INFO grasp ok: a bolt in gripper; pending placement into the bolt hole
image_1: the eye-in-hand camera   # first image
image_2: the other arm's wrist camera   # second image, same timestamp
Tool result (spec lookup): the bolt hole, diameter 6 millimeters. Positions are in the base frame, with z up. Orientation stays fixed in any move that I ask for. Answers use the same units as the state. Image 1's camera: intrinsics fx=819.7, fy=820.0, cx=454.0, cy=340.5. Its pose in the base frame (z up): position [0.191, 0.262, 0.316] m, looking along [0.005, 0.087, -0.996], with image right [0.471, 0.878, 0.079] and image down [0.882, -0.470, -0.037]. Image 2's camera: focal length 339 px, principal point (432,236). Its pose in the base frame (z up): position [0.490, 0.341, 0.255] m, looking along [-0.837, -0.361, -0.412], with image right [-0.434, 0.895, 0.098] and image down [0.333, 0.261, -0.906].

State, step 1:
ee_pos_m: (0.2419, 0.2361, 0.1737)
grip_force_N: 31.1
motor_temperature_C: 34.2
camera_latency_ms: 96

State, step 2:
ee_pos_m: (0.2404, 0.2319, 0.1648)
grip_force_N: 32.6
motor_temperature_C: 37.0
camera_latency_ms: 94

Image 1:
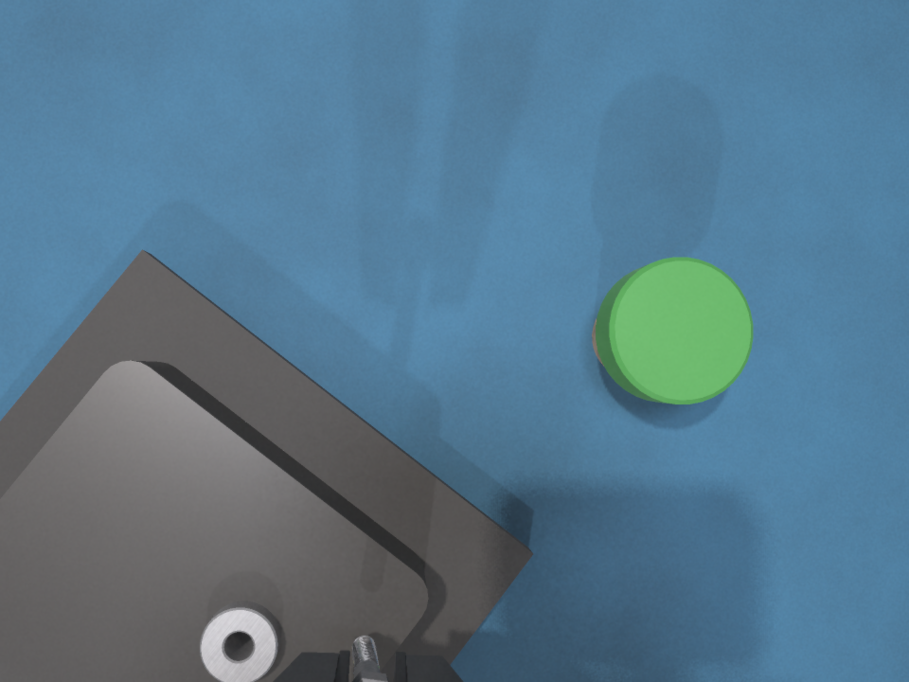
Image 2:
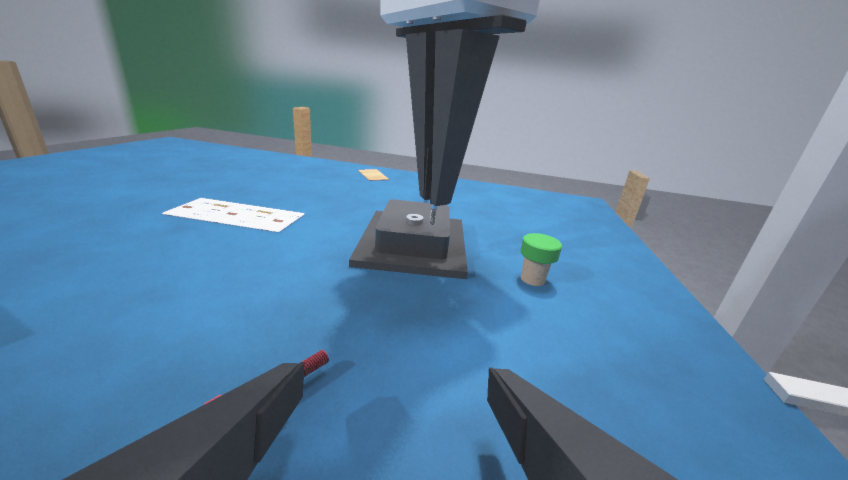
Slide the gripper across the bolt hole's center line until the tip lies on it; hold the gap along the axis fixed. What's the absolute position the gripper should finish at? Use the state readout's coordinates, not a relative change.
(0.2284, 0.2088, 0.1648)
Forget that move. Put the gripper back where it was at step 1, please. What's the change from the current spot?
(0.0015, 0.0042, 0.0089)
